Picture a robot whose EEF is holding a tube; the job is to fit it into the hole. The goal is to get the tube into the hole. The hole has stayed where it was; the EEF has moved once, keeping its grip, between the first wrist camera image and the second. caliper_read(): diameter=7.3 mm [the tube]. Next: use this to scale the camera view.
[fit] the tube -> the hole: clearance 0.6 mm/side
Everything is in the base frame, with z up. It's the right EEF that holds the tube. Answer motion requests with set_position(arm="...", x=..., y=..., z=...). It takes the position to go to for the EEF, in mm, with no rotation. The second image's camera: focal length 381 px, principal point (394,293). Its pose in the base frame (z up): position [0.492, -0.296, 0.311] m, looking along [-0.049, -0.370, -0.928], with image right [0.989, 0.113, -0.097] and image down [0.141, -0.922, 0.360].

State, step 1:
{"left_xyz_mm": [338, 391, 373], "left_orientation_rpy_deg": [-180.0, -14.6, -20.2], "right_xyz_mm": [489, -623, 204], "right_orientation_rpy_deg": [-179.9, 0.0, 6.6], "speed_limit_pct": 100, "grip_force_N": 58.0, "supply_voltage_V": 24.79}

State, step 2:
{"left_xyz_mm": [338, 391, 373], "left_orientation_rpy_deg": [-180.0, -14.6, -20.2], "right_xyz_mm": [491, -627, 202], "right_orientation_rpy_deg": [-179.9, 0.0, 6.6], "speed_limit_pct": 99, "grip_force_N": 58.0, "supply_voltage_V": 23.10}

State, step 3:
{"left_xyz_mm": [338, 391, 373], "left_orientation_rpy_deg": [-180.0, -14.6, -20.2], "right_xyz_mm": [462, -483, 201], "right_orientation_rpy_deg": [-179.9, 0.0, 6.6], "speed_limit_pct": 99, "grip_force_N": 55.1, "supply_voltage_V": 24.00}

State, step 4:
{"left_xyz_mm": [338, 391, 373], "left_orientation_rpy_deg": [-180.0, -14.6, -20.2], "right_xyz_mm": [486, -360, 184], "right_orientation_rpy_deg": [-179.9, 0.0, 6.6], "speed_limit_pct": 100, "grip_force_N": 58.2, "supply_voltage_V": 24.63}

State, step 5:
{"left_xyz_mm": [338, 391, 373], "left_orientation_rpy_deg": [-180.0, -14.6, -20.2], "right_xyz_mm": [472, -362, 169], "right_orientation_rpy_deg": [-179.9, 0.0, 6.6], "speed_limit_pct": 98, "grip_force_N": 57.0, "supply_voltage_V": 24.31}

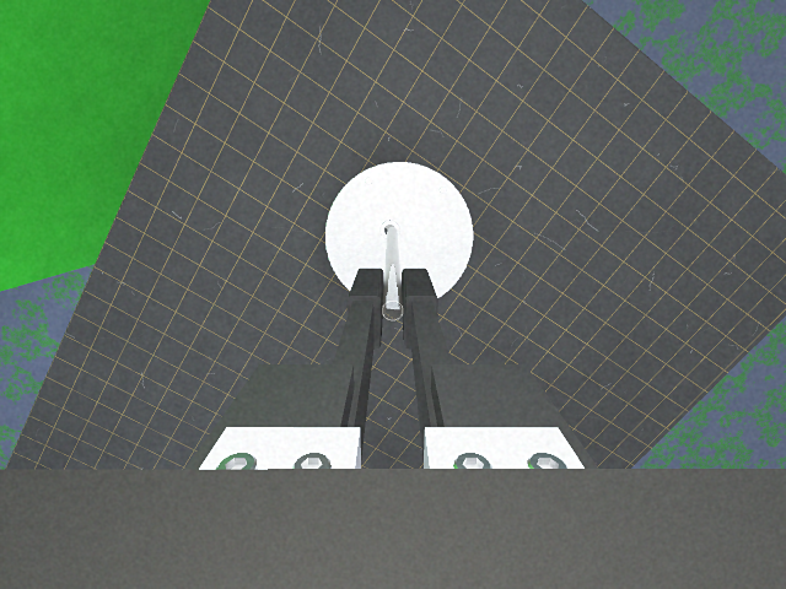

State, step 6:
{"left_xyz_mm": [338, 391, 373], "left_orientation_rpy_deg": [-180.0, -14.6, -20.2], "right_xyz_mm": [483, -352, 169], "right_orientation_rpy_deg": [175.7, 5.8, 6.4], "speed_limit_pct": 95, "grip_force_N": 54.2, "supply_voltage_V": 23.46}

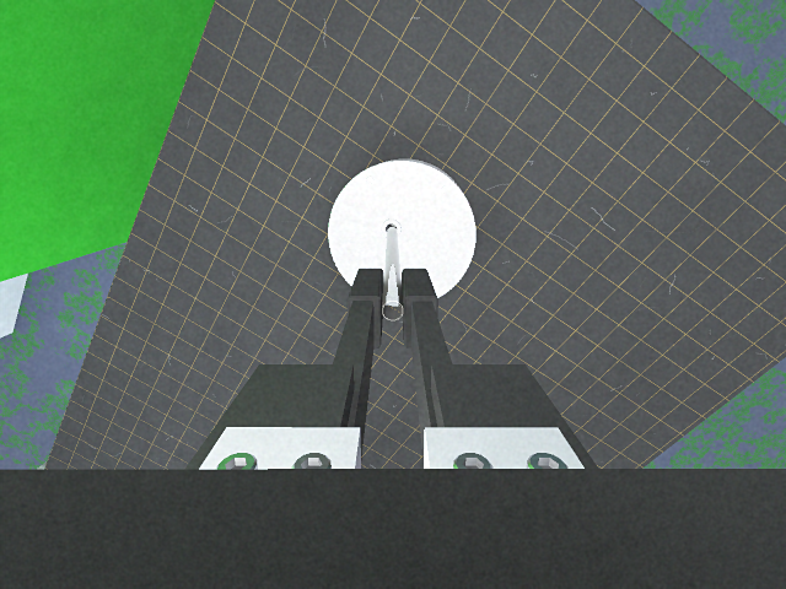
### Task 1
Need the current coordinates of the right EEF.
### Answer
[483, -352, 169]
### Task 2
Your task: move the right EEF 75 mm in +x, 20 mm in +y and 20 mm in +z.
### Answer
set_position(arm="right", x=558, y=-332, z=189)
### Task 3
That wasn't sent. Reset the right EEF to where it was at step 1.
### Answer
set_position(arm="right", x=489, y=-623, z=204)
